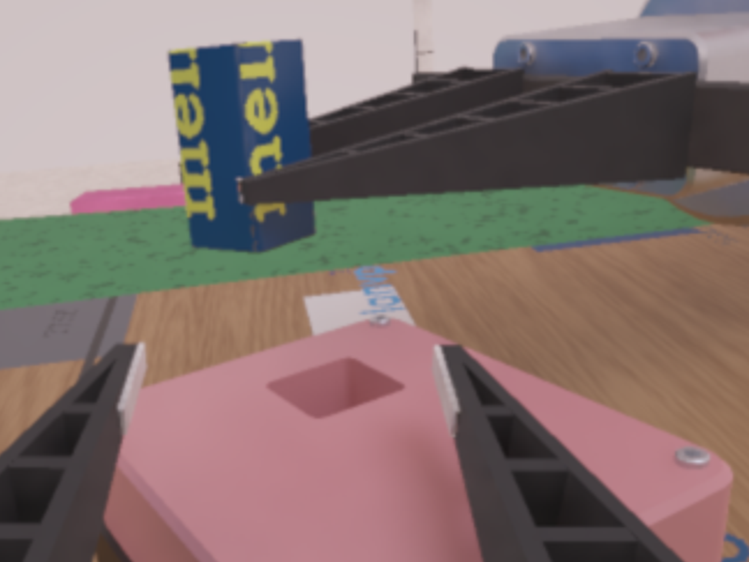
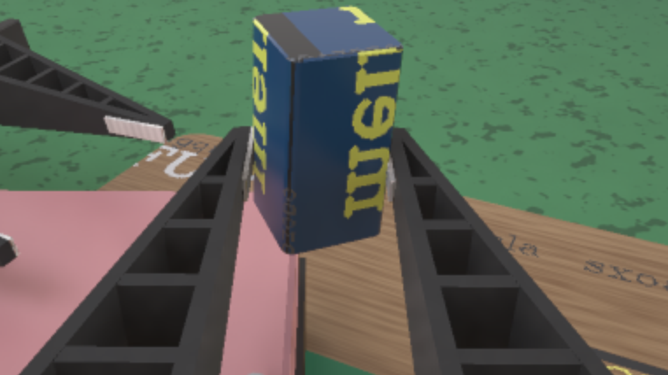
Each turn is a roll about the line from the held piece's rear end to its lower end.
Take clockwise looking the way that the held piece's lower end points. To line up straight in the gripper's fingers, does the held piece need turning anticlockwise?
no
